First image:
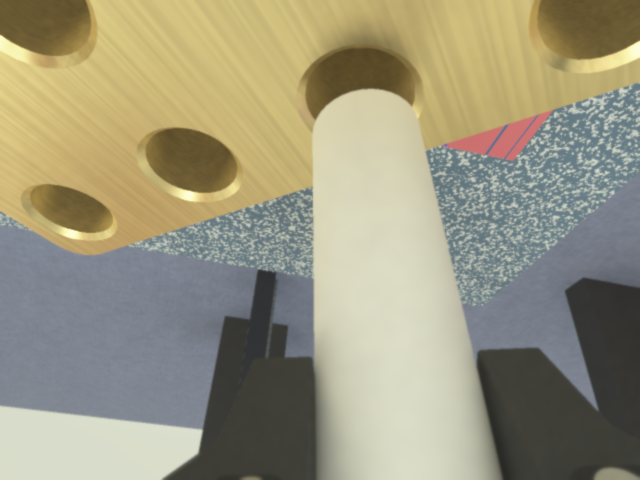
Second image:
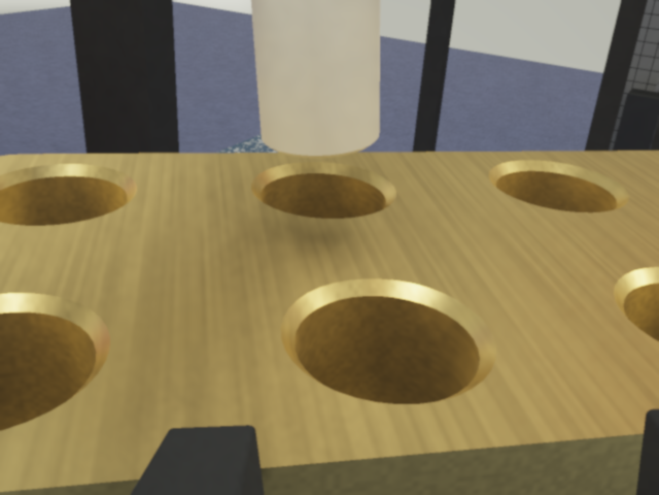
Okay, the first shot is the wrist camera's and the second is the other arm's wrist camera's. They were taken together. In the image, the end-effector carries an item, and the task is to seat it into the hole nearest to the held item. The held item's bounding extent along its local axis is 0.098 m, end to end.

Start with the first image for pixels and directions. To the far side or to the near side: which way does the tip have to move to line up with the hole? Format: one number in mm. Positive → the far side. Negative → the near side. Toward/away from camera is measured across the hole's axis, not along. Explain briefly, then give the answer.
The first image: tip at [365, 132], hole at [359, 102]
The second image: tip at [320, 138], hole at [323, 187]
Let g be the gap along the axis, d the offset away from the first image's camera, and s the offset to the right in the first image
s ≈ 1.3 mm
In the first image it looks 6.6 mm out along the axis: 0.62 g + 0.79 d - 0.01 s = 6.6
In the second image it looks 10.0 mm out along the axis: 0.92 g + 0.37 d + 0.09 s = 10.0
Solving: g = 10.8 mm, d = -0.1 mm
Final answer: 0.1

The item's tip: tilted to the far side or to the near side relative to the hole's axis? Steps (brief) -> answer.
If it were straight, the item would be seen about 42° from end-on
It's seen about 39° from end-on
Its tail end leans 42 - 39 = 3° to the near side, so its tip points to the far side
Final answer: far side

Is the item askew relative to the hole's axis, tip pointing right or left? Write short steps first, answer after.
Tip at [365, 132]
50 mm back along its center line: [388, 330]
If it were straight, that would be at [364, 336]
The difference has a component of 23.5 px right
At about 6.15 px/mm, that's 23.5 / 6.15 = 3.8 mm
Its tail end leans asin(3.8 / 50) = 4° that way, so its tip points left
Final answer: left

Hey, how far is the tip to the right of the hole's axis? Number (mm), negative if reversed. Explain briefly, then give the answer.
Tip at [365, 132], hole at [359, 102]
Gap along the axis ≈ 10.7 mm
Pushed straight in, it lands at [365, 102]
Its miss has a component of 5.5 px right
Scale that way ≈ 4.15 px/mm
Offset = 5.5 / 4.15 = 1.3 mm
Final answer: 1.3

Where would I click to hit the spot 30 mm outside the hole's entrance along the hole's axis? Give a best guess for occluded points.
[358, 196]

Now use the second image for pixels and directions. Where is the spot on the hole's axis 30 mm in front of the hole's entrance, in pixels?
[332, 42]

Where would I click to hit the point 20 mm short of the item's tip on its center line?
[317, 38]

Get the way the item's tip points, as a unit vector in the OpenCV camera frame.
[0.03, 0.87, 0.48]

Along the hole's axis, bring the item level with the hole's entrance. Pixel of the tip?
[317, 186]
